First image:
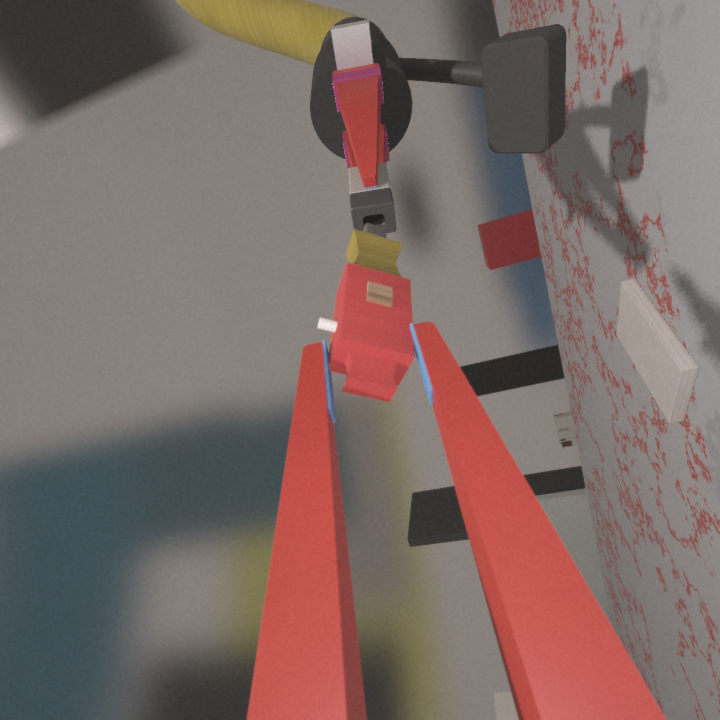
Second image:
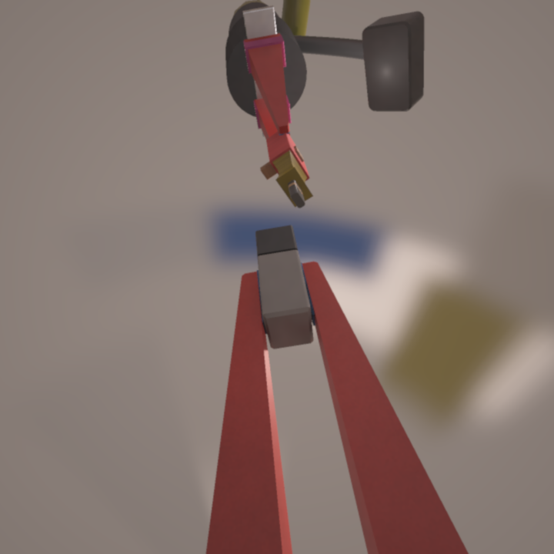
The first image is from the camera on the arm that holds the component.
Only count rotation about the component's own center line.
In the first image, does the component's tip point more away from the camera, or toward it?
away
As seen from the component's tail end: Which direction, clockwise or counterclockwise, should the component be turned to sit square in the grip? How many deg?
counterclockwise, 25 deg
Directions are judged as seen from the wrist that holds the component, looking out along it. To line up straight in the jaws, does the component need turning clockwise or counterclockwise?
counterclockwise
